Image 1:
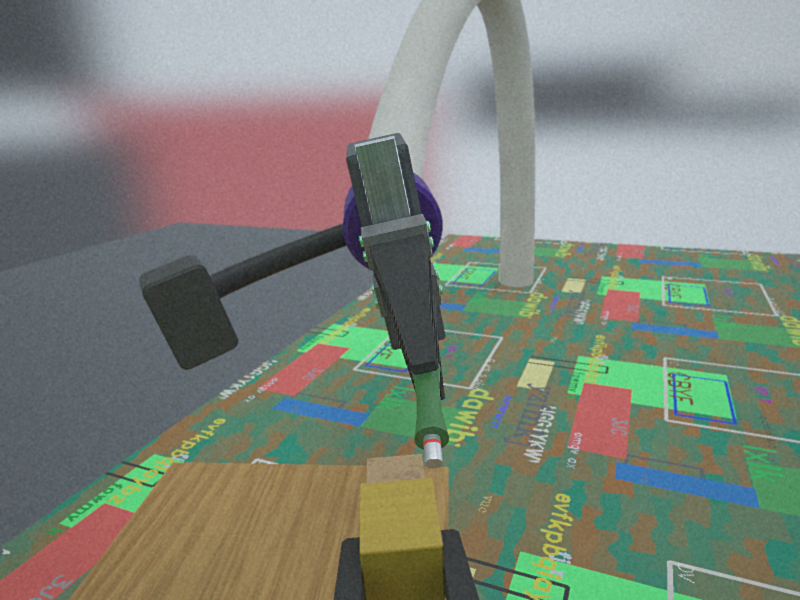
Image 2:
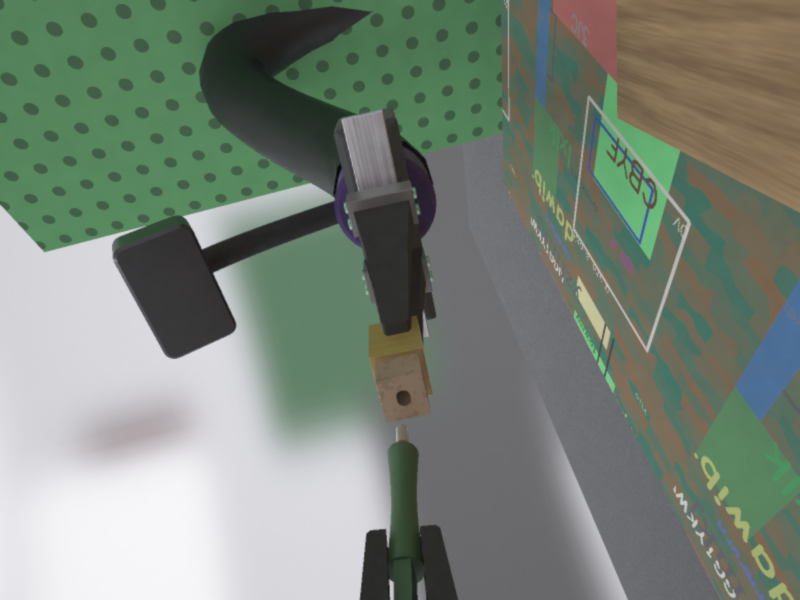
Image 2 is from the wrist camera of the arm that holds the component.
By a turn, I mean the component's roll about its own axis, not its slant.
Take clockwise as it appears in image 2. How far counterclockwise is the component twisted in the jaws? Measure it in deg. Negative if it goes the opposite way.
+8

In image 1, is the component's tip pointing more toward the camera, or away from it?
Toward

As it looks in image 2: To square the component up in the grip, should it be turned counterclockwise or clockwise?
Clockwise
